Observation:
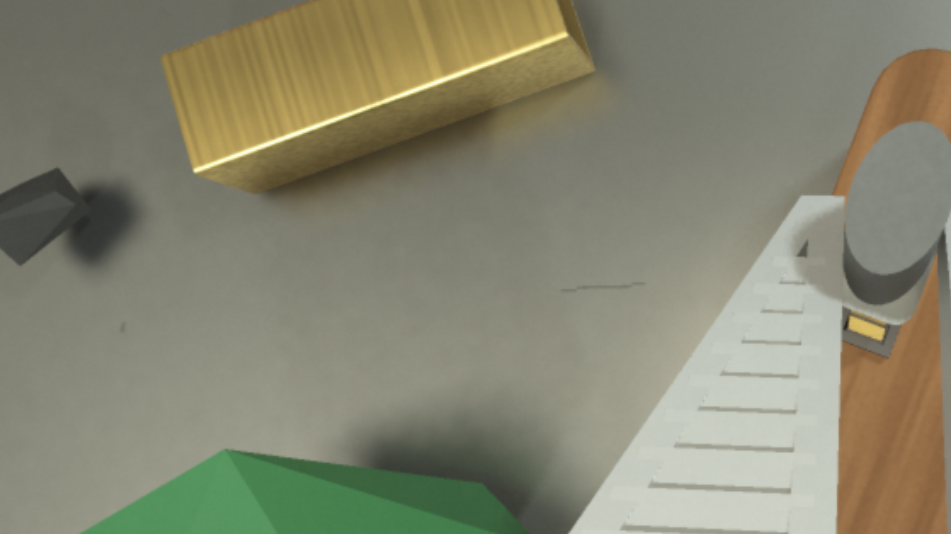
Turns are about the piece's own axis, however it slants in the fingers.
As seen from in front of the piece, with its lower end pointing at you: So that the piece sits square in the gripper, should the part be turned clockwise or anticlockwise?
clockwise
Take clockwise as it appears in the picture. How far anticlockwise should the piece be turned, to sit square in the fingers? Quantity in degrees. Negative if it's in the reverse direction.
18.9
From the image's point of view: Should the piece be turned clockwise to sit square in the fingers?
no
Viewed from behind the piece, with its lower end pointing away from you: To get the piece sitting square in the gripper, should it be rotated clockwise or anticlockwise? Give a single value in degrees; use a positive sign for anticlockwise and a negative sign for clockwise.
18.9
